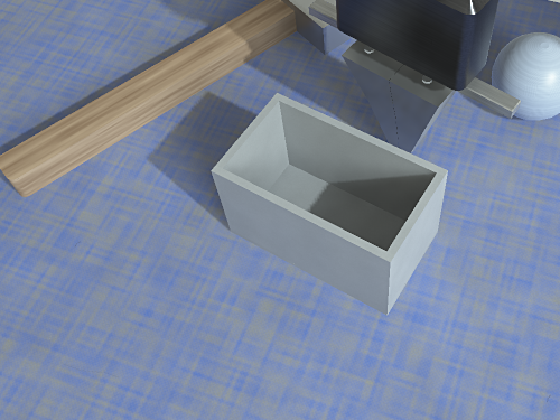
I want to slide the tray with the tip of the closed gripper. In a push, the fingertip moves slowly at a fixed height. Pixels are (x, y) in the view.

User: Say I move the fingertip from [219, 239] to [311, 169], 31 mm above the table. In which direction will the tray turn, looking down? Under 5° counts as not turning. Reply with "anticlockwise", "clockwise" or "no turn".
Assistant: clockwise
